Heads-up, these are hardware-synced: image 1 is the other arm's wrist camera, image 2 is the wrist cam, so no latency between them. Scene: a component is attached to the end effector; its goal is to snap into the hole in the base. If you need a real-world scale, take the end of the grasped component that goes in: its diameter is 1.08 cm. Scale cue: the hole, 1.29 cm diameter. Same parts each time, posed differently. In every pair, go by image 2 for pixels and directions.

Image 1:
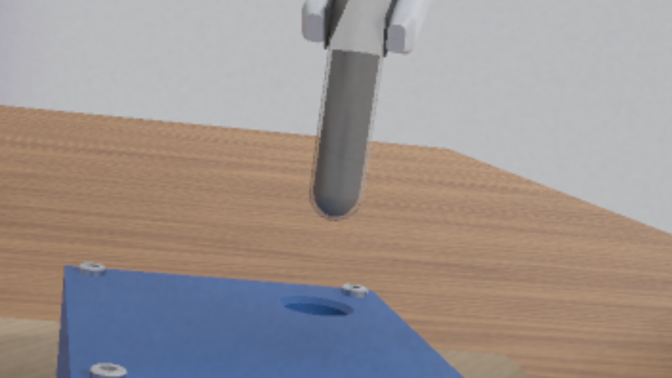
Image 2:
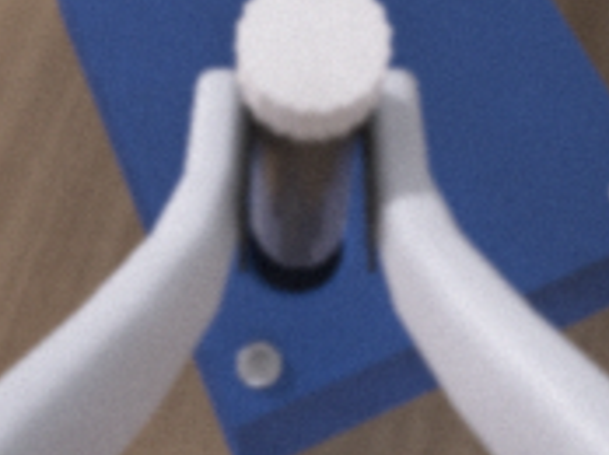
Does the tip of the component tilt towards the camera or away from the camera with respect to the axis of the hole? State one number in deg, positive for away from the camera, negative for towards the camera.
5
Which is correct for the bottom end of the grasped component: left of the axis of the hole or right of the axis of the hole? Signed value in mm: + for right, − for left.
0.2
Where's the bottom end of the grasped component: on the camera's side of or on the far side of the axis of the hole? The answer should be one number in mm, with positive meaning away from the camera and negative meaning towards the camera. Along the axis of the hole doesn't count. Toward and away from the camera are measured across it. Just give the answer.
-4.9
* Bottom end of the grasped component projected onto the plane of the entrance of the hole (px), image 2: [297, 279]

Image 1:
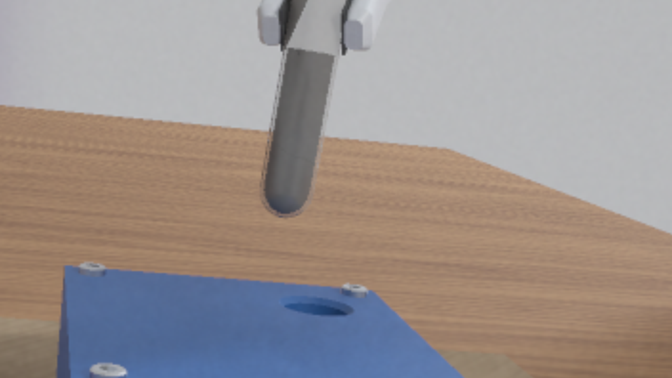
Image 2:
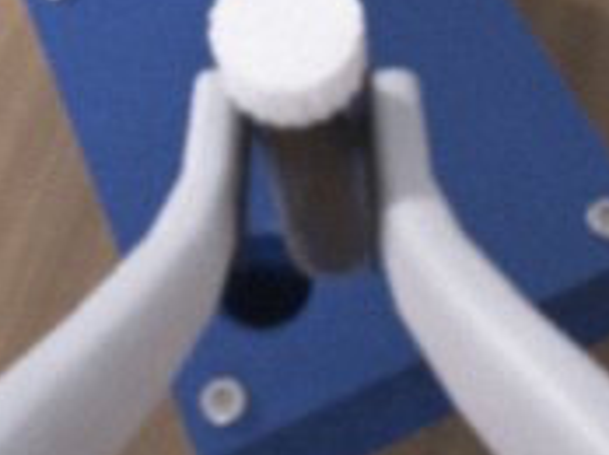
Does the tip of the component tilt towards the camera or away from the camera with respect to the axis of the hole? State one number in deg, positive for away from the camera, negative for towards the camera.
4
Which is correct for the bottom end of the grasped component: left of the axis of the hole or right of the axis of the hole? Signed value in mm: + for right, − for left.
9.4
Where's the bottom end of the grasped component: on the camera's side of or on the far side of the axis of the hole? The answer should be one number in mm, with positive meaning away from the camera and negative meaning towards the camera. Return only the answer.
-5.2
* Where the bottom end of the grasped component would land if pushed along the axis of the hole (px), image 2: [342, 302]

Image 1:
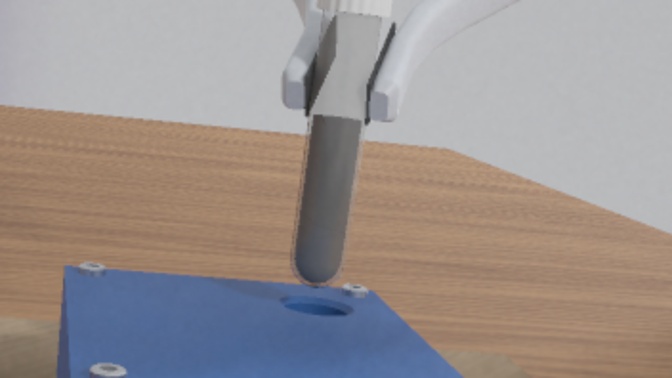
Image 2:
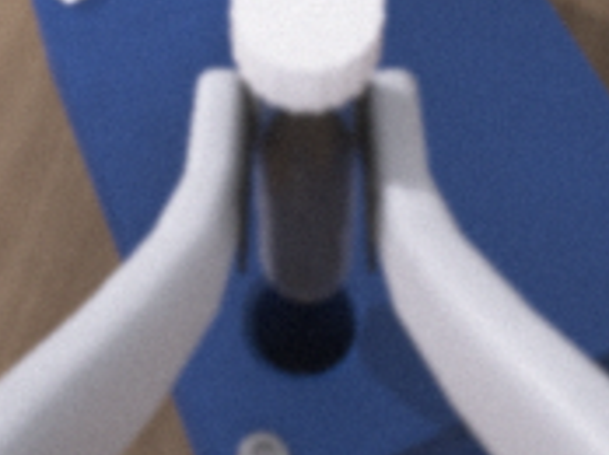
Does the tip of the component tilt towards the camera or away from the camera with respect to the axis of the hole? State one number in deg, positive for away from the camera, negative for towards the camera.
0
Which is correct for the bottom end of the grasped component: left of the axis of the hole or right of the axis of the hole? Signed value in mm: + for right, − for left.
0.3
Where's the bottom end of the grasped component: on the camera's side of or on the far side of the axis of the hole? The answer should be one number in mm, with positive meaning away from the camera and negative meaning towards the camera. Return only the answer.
4.1
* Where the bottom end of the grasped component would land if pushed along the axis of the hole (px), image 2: [307, 285]
